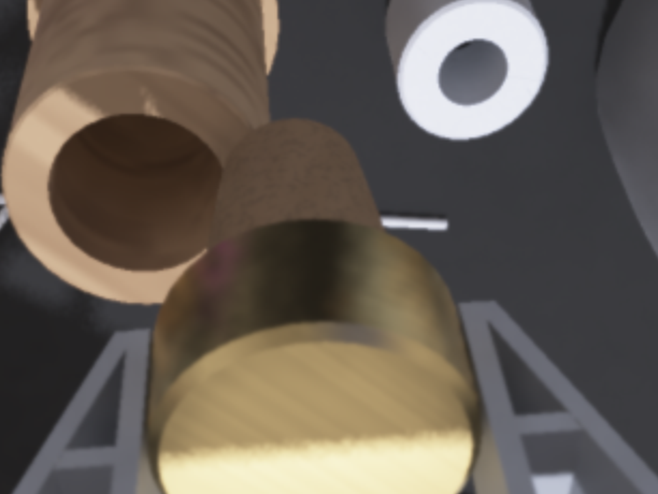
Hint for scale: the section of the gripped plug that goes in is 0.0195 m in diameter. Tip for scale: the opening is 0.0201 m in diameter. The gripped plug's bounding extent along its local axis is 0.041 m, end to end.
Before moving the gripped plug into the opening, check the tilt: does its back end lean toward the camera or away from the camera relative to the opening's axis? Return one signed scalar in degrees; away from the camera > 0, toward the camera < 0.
0
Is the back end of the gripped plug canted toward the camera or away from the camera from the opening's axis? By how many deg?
0 degrees
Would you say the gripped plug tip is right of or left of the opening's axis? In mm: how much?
16.6 mm right
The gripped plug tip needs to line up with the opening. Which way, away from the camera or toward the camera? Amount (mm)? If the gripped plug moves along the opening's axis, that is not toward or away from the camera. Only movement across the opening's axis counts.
3.6 mm away
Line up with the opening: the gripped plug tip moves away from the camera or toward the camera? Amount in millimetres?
3.6 mm away
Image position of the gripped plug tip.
(291, 183)
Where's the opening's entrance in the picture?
(139, 197)
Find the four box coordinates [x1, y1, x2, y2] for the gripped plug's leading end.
[221, 118, 360, 242]
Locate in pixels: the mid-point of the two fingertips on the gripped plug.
(305, 353)
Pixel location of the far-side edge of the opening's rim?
(143, 271)
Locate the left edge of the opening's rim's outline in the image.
(48, 196)
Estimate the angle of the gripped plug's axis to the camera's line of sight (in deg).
32
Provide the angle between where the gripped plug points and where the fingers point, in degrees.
1
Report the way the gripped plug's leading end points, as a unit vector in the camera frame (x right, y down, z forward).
[-0.02, -0.75, 0.67]
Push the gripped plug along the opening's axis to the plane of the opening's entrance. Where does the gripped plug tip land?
(289, 170)
